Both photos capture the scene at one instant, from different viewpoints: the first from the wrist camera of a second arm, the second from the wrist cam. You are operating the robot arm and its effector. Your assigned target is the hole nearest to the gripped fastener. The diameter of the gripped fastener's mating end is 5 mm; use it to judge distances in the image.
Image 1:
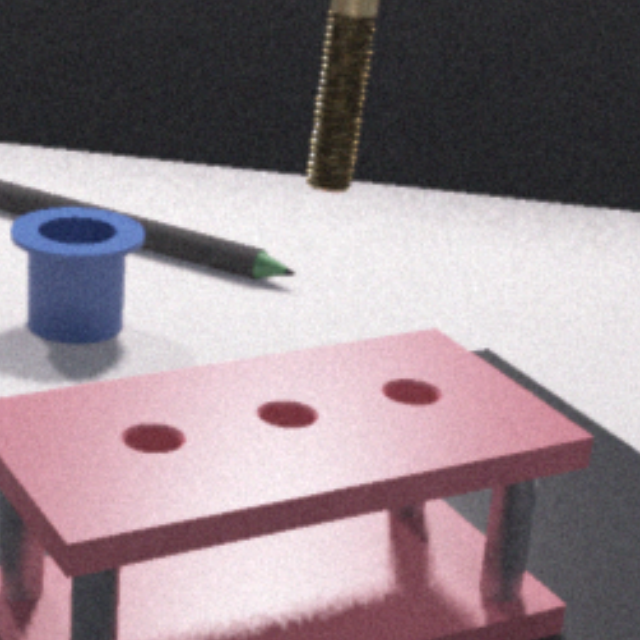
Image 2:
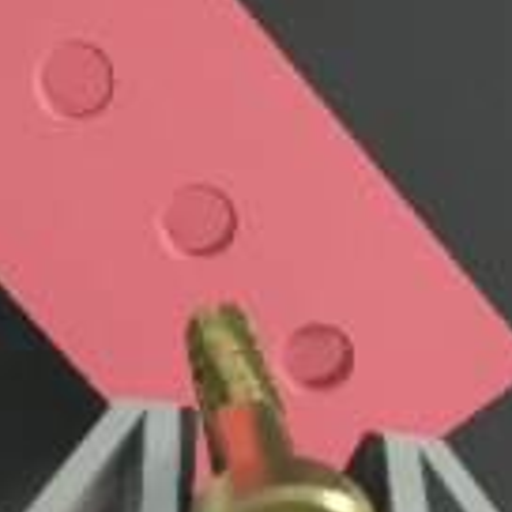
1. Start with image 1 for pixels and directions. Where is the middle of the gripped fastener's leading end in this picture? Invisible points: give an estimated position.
x=328, y=186
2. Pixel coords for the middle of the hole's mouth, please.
x=287, y=414
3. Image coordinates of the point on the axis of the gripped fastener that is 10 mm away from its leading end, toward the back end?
x=341, y=94
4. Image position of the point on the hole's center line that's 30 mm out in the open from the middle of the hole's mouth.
x=308, y=158
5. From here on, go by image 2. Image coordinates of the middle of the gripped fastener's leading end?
x=219, y=334
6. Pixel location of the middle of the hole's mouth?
x=196, y=224
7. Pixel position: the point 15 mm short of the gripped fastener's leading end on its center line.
x=242, y=415
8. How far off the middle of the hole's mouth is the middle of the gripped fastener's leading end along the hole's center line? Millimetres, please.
27 mm
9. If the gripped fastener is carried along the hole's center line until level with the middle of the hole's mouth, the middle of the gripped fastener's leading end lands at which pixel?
x=205, y=249
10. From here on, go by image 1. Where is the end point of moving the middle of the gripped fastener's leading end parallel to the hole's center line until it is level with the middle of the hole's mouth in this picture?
x=308, y=414
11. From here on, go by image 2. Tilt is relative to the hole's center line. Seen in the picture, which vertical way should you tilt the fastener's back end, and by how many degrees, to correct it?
Up, 2.5°
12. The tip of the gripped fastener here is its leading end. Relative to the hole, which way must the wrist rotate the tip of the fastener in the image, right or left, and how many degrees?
Right, 2.6 degrees
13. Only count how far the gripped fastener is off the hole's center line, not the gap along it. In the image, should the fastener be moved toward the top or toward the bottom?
Top
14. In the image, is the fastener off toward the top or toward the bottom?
Bottom
